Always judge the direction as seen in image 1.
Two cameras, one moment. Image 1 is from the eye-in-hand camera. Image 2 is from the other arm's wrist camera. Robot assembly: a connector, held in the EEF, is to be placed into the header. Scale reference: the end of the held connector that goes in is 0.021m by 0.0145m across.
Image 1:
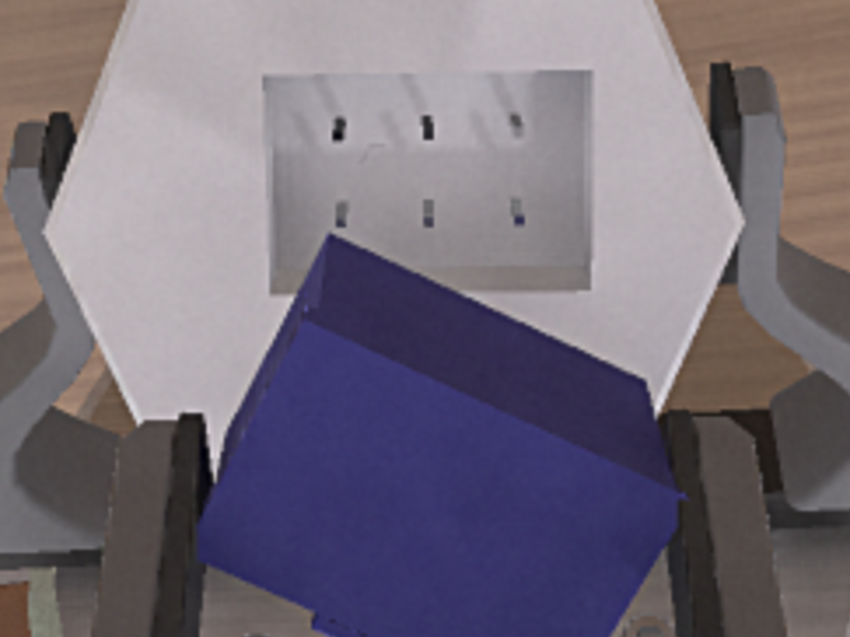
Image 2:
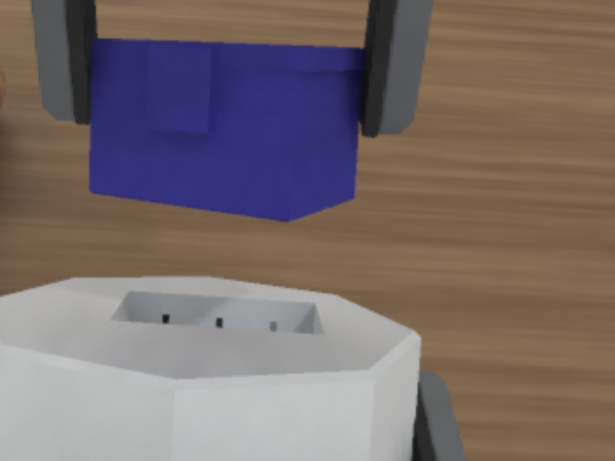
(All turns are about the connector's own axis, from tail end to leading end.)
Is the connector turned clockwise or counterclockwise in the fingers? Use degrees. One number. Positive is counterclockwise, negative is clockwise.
-27
